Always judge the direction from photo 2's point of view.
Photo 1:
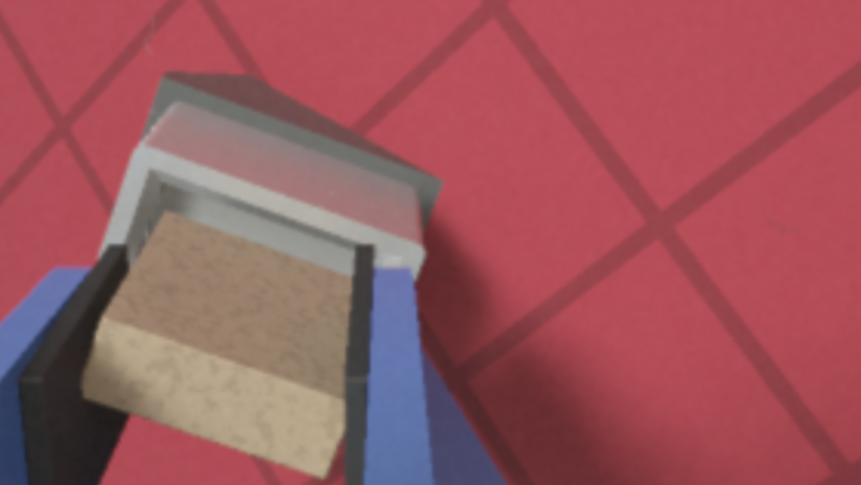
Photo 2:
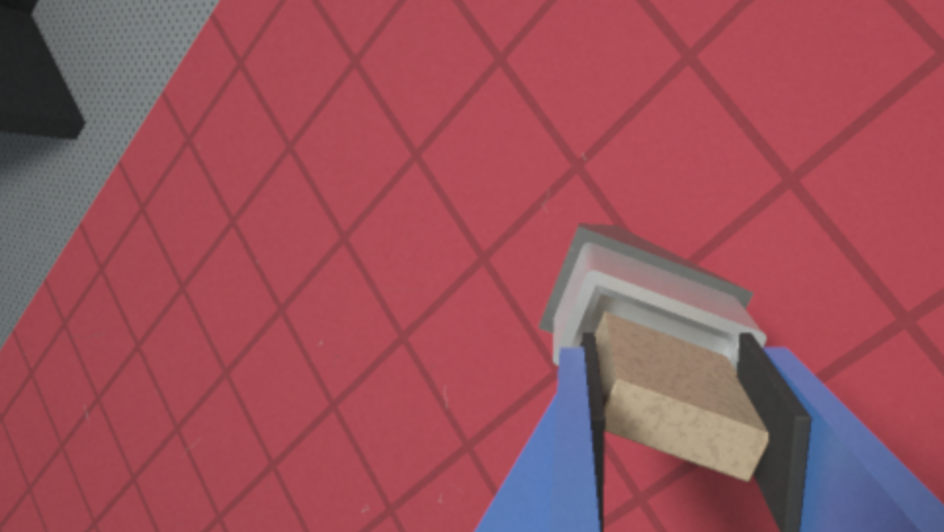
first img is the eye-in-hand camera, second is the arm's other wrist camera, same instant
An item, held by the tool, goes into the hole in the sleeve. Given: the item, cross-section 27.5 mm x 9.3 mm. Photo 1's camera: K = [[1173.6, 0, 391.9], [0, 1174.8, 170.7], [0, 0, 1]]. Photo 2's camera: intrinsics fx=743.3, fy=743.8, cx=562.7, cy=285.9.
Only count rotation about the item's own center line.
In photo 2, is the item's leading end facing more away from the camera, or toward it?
Away
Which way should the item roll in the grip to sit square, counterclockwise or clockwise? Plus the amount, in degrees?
21° counterclockwise
